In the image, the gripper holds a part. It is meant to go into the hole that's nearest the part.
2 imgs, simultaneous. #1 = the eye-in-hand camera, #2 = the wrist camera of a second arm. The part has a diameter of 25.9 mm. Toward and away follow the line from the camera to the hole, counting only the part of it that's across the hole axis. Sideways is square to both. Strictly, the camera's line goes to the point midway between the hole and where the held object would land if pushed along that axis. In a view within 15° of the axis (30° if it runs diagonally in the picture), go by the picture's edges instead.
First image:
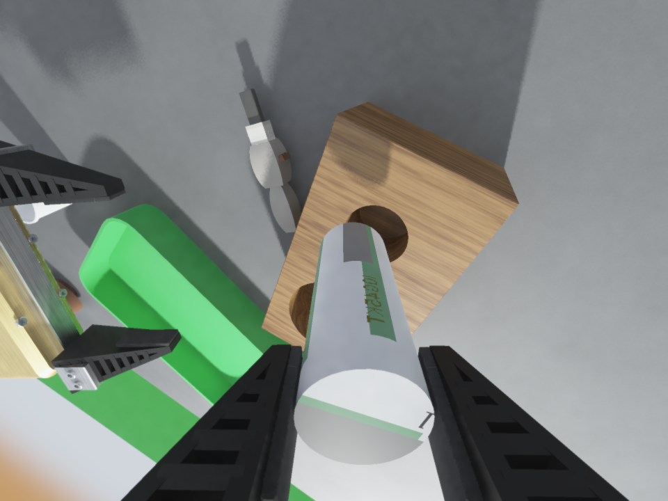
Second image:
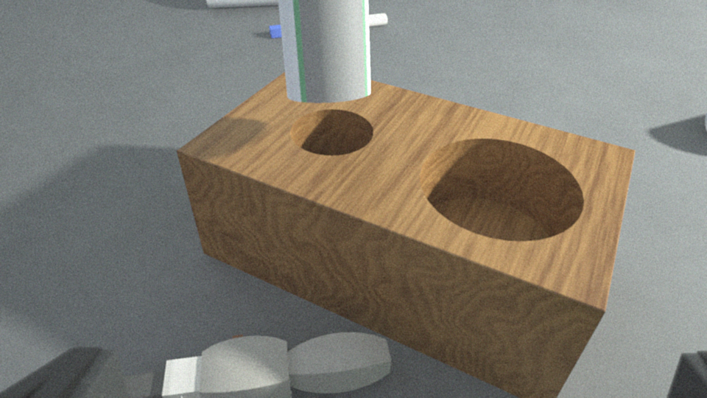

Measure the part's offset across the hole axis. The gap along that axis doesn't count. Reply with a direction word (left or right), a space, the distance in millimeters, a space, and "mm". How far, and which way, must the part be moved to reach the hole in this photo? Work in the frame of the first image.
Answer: right 4.8 mm
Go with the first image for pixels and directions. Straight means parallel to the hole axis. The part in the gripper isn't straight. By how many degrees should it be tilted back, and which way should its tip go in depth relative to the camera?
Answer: 12°, tip toward the camera
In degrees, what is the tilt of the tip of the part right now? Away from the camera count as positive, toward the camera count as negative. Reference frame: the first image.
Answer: +12°
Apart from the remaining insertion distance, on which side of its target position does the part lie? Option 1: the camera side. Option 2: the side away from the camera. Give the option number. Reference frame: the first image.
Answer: 2
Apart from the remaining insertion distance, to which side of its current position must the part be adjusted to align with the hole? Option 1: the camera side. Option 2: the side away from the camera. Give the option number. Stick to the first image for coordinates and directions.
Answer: 1
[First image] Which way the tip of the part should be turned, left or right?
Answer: It should be turned to the right.
